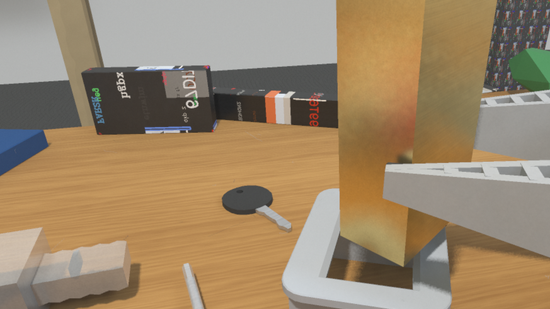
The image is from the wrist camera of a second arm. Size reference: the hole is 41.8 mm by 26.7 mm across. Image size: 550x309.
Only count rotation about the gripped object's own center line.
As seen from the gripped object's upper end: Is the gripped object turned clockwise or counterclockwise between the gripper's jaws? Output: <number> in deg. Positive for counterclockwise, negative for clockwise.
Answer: -30
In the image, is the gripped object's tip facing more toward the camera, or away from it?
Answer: Away
